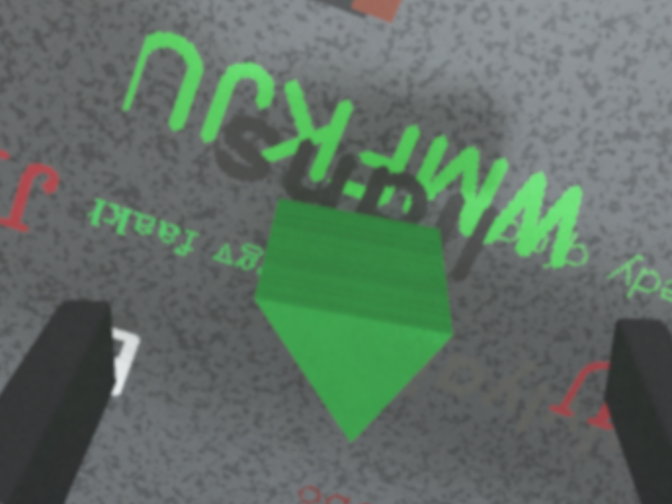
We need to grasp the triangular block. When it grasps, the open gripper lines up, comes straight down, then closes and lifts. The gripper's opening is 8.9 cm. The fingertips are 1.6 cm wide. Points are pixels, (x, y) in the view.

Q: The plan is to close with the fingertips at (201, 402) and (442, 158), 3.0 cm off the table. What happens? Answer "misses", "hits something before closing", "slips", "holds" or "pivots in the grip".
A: holds
